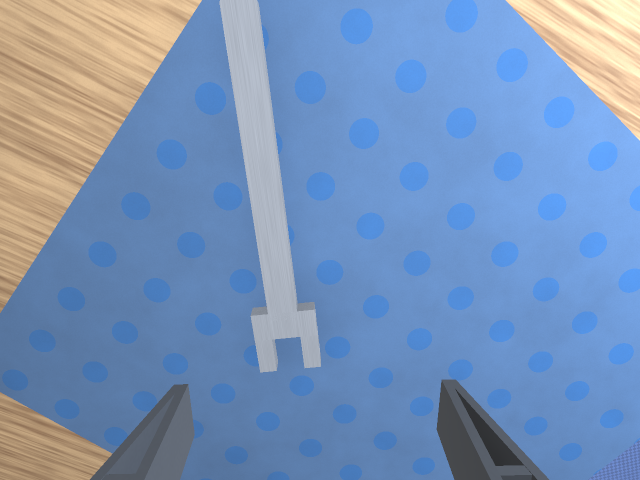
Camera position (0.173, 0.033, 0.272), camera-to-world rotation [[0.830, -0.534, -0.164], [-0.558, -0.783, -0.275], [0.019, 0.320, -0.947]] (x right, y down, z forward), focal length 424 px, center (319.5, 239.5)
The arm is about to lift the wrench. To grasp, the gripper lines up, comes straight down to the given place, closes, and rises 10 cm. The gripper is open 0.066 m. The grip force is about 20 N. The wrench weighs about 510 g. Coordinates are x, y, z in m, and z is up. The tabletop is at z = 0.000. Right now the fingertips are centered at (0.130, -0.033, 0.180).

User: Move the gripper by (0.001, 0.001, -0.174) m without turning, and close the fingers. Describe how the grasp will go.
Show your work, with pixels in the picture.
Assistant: Open fingertips: (263, 222) and (363, 221)
Their height above the table: 0.006 m
Way in: a finger hits the wrench at (262, 237).
Answer: A finger hits the wrench on the way in.

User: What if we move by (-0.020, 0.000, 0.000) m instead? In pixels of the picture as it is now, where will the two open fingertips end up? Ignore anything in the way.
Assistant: (134, 444) and (375, 439)

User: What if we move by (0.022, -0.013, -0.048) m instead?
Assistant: (293, 315) and (470, 312)

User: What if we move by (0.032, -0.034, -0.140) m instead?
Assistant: (334, 256) and (445, 255)

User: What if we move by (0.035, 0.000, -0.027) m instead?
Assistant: (303, 296) and (513, 293)

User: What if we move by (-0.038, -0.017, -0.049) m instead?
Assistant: (177, 396) and (342, 393)

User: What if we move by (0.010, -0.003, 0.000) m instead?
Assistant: (228, 401) and (476, 396)

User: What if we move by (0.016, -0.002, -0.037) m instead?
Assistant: (260, 316) and (452, 313)

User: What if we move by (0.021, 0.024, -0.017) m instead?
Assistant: (210, 275) and (445, 272)
